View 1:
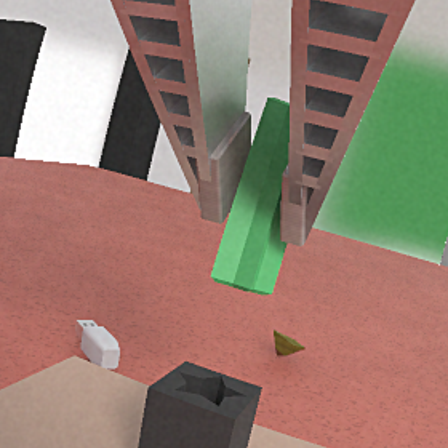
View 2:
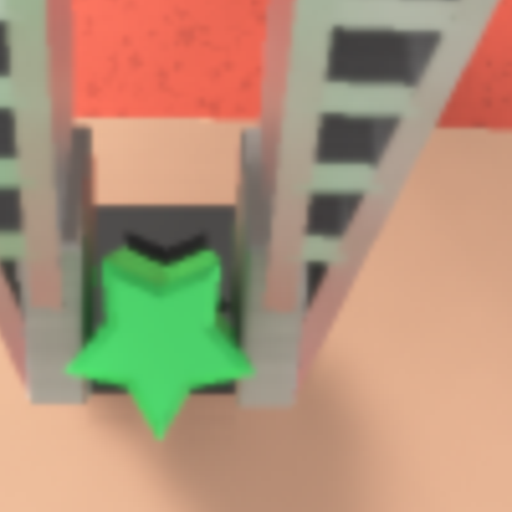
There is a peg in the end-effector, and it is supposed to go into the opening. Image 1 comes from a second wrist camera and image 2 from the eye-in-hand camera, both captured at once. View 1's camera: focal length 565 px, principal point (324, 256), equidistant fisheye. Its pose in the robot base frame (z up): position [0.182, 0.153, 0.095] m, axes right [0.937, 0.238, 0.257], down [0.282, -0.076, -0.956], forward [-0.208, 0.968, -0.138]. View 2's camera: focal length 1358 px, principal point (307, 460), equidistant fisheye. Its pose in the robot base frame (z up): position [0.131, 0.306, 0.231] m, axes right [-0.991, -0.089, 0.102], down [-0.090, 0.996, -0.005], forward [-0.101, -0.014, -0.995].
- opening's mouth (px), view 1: (208, 387)
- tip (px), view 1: (237, 287)
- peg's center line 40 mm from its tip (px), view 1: (282, 140)
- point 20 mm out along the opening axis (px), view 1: (224, 315)
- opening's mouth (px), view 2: (166, 286)
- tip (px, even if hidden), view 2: (166, 307)
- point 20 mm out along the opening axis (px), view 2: (165, 266)
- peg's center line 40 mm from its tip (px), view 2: (161, 334)
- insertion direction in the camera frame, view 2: [-0.10, 0.01, 0.99]
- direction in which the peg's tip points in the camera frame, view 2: [-0.09, -0.18, 0.98]
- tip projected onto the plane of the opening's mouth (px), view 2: (166, 329)
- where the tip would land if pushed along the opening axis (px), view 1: (215, 380)
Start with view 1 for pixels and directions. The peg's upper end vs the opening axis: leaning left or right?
right
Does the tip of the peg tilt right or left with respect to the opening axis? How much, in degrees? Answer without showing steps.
left, 3 degrees
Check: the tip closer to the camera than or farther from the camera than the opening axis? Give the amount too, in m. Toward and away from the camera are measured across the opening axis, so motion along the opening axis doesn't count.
farther, 0.0059 m
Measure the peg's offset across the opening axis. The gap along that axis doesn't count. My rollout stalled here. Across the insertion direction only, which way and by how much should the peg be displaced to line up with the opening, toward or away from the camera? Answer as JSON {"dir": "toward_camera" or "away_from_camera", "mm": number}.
{"dir": "toward_camera", "mm": 5.9}
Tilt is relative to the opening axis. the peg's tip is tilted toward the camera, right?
yes
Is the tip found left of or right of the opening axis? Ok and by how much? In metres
right, 0.0015 m
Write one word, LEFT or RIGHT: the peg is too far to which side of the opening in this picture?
RIGHT
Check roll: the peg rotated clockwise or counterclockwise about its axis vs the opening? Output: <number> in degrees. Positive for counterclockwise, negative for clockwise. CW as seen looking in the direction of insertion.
0
